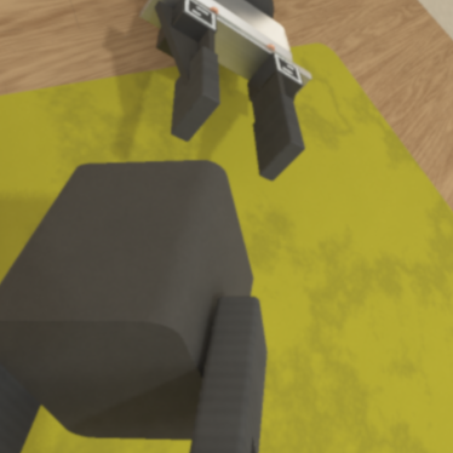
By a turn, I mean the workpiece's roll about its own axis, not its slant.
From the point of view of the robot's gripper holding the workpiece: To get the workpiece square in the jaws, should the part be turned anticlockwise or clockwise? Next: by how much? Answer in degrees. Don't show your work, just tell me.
Clockwise, 4 degrees
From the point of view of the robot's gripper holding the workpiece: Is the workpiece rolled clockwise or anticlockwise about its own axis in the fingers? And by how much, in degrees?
Anticlockwise, 4 degrees
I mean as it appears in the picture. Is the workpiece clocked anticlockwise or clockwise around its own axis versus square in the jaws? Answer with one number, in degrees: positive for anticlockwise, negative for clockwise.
+4
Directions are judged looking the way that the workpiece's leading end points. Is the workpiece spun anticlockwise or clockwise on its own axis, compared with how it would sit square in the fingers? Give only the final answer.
Anticlockwise
